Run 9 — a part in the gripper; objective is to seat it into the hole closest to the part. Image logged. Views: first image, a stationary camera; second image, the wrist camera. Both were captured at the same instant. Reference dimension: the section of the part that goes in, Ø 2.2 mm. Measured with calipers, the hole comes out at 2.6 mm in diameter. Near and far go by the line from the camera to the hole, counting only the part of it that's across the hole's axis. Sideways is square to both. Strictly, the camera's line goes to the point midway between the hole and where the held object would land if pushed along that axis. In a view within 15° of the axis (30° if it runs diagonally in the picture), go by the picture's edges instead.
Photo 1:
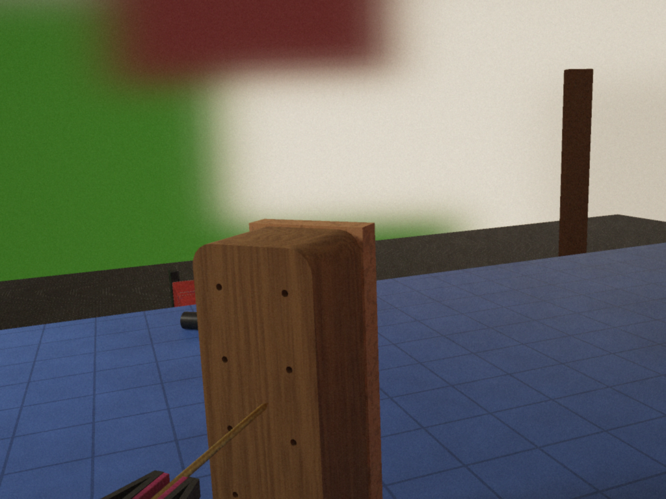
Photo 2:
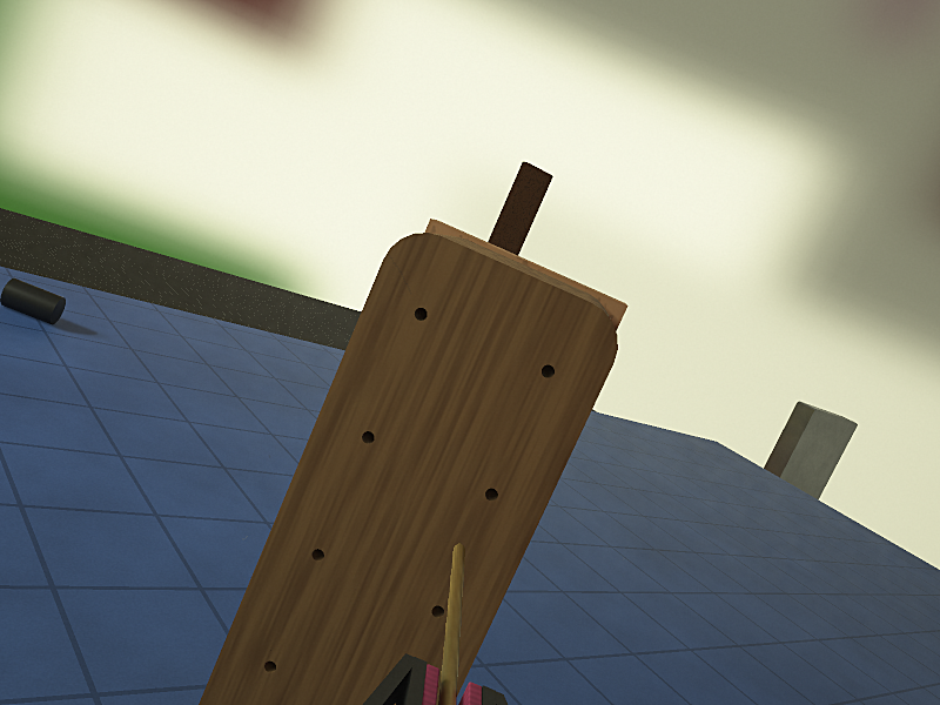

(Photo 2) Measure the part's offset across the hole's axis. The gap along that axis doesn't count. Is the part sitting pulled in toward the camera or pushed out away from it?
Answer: Pushed out away from the camera, 7.6 mm.

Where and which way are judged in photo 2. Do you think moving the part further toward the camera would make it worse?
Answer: No

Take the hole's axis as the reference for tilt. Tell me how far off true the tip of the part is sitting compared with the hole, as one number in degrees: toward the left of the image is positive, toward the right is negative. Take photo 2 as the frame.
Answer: 6°

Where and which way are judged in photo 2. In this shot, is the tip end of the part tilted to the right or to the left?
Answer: It's tilted to the left.
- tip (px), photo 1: (267,403)
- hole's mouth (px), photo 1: (289,369)
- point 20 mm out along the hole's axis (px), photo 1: (257,392)
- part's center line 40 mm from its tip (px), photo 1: (202,460)
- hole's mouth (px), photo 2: (491,494)
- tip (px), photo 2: (459,543)
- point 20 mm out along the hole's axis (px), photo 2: (480,526)
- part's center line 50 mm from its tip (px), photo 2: (449,680)
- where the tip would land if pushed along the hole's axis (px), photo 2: (467,524)
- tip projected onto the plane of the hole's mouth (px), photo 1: (285,389)

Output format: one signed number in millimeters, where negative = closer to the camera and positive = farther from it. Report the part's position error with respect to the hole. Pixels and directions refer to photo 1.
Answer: 6.3

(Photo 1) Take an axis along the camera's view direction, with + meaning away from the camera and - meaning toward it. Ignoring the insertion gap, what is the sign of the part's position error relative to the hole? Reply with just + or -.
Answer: +

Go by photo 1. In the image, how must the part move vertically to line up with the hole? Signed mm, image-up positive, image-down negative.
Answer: +4.9 mm
